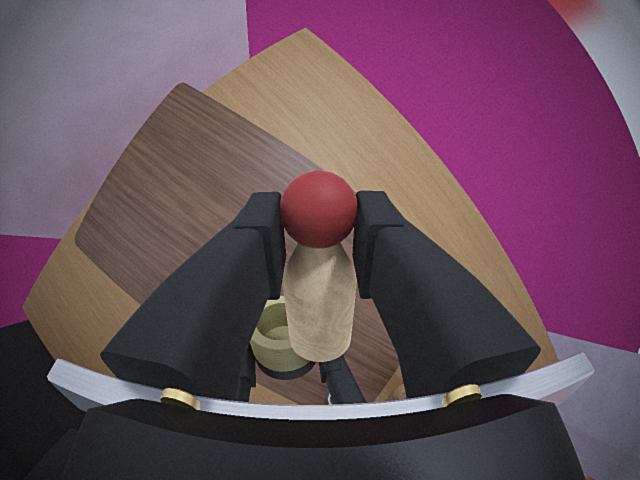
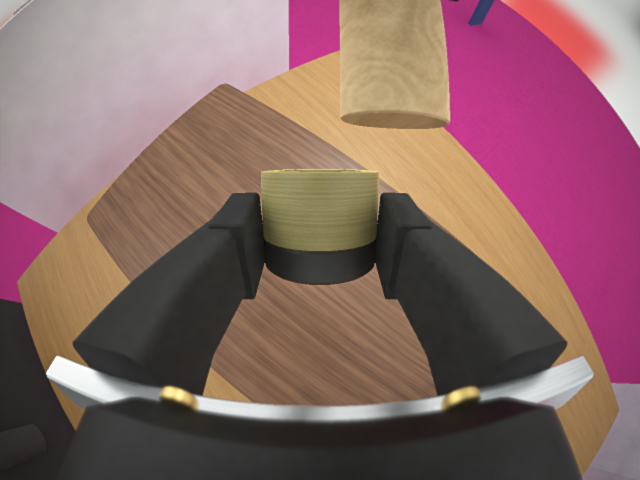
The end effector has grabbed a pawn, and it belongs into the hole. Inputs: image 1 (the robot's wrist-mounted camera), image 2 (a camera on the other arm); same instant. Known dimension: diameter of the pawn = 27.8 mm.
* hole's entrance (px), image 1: [280, 320]
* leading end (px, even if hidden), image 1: [320, 337]
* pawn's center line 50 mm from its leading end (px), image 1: [319, 245]
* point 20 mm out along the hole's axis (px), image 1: [277, 294]
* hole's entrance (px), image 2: [319, 170]
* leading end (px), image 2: [395, 122]
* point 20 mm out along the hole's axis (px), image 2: [319, 112]
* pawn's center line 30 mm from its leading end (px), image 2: [391, 19]
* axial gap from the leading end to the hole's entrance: 0.0137 m
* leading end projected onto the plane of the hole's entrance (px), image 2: [394, 174]
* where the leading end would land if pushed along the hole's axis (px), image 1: [320, 354]
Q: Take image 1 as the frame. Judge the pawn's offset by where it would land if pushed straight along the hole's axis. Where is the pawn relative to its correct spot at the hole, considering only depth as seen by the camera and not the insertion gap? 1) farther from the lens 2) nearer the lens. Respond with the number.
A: 2
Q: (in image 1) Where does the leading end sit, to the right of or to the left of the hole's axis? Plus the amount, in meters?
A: right, 0.0188 m
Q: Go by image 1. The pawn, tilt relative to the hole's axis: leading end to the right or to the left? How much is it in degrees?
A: 0°
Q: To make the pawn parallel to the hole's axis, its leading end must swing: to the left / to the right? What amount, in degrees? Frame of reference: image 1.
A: 0°
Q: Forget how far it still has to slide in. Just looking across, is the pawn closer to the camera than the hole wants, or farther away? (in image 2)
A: closer
